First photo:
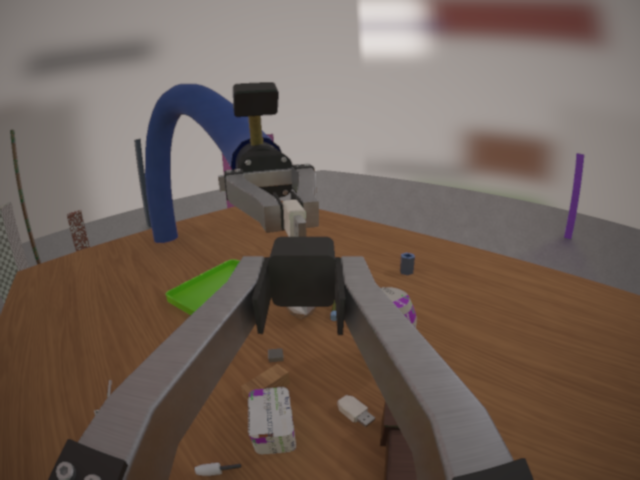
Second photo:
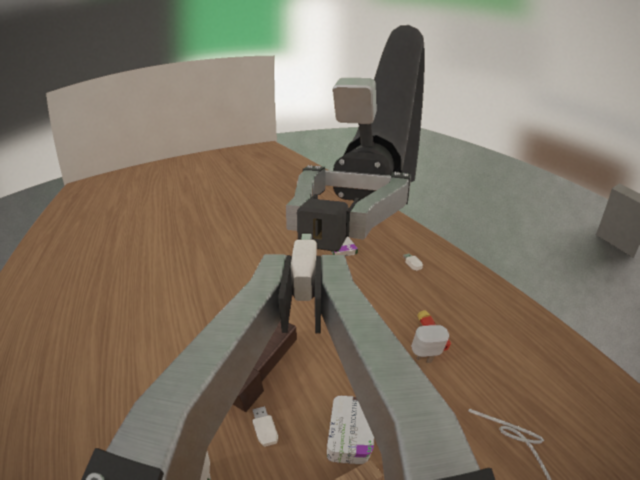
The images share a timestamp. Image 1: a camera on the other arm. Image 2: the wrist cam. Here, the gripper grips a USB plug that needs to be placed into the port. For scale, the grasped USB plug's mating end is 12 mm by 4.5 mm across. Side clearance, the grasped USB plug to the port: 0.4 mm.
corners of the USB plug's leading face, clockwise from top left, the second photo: [302, 233], [311, 233], [311, 255], [302, 255]
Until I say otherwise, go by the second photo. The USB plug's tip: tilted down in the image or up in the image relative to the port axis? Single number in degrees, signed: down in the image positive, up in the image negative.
-1
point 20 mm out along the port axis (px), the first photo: [306, 238]
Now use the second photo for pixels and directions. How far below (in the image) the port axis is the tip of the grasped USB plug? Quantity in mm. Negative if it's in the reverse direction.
-1.5
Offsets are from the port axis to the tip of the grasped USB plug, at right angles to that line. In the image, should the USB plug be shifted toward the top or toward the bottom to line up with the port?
Toward the bottom
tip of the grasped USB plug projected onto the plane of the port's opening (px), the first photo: [299, 254]
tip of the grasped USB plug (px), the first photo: [302, 233]
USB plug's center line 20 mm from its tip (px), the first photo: [294, 220]
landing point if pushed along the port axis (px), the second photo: [321, 227]
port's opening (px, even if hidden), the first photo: [304, 257]
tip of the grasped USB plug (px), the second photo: [306, 244]
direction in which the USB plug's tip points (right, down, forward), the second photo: [0.01, -0.44, 0.90]
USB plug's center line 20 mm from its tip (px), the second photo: [305, 265]
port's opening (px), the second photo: [317, 229]
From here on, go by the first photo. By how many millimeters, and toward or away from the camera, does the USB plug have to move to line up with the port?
1.3 mm away from the camera.
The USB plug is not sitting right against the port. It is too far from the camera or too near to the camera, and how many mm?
Too near to the camera, by 1.3 mm.
